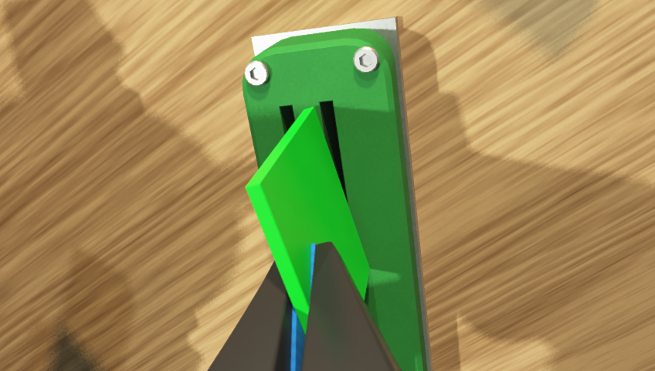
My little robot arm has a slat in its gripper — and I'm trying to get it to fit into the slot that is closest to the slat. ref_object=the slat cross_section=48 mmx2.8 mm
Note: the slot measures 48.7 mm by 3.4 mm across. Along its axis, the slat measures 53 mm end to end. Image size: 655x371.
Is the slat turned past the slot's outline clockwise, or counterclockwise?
counterclockwise
